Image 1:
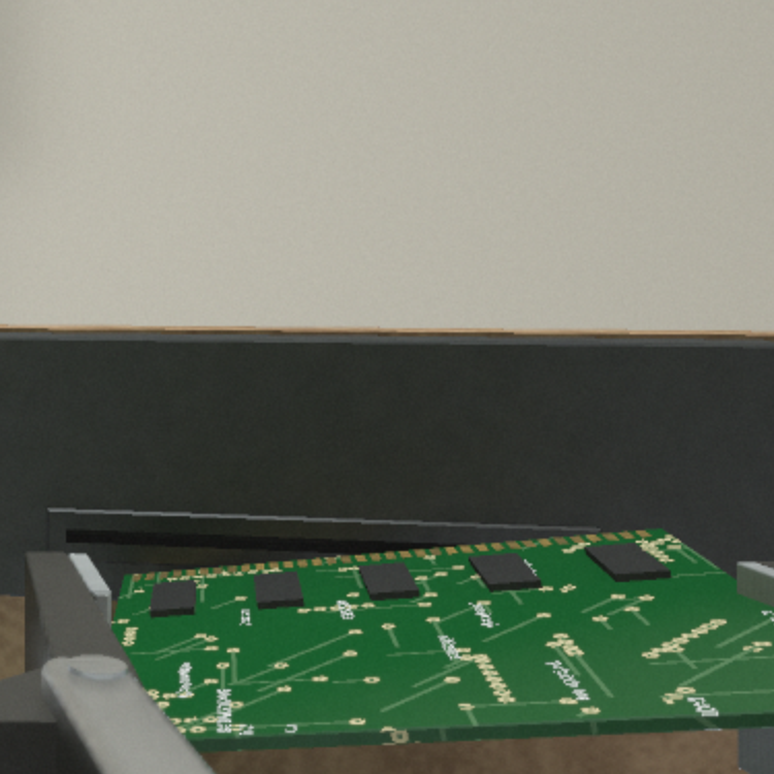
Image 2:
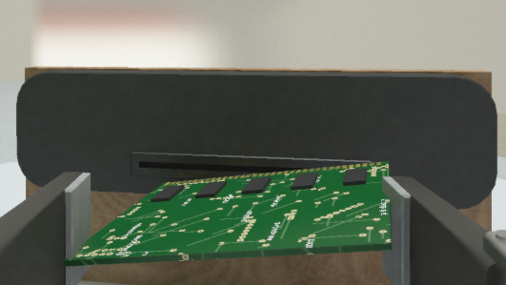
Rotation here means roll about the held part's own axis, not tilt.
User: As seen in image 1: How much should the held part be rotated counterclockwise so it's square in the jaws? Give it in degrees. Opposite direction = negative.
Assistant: -10
